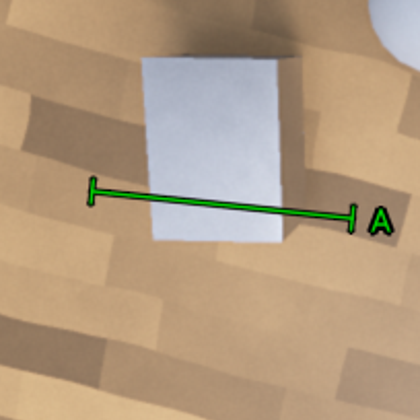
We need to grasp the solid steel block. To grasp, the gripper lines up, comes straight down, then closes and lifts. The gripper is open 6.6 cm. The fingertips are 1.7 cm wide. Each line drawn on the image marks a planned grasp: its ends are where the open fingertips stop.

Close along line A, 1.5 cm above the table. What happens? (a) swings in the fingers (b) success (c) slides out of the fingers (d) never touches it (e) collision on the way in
b
